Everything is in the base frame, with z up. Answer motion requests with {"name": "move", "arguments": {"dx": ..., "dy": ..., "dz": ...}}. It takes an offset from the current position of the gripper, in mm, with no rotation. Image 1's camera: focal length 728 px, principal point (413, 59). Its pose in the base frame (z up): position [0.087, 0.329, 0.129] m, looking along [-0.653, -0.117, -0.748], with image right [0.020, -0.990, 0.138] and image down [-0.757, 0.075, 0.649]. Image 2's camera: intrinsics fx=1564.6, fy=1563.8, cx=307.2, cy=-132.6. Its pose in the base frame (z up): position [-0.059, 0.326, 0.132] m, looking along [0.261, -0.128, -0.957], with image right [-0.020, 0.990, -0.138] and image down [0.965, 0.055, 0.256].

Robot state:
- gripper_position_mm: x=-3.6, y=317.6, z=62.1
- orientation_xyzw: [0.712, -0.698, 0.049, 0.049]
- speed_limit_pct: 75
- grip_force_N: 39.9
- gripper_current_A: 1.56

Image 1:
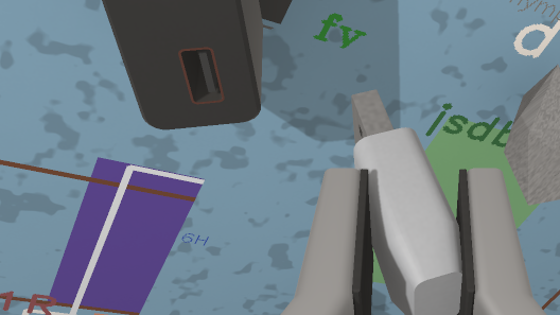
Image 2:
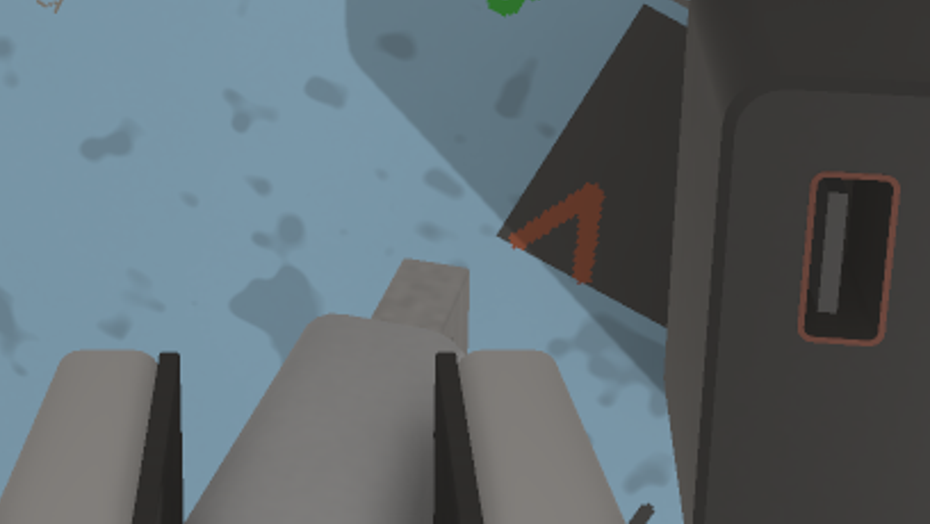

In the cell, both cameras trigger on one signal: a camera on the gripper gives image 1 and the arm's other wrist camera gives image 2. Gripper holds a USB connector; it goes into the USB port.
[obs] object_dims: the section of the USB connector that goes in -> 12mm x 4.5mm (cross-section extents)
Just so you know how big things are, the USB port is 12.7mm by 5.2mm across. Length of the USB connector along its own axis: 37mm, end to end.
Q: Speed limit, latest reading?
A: 75%
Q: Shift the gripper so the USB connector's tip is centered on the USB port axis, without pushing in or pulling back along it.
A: {"name": "move", "arguments": {"dx": -0.8, "dy": 28.8, "dz": 0.0}}
